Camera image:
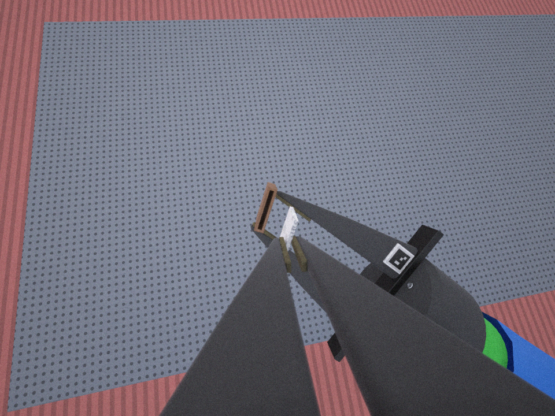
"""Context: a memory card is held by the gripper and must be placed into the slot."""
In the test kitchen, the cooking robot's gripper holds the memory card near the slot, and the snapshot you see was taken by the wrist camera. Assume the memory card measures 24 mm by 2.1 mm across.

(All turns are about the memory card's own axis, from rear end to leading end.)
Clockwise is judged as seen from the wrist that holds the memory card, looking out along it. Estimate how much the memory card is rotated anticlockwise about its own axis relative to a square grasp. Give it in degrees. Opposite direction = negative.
-20
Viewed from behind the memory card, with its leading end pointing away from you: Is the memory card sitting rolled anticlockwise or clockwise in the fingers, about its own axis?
Clockwise
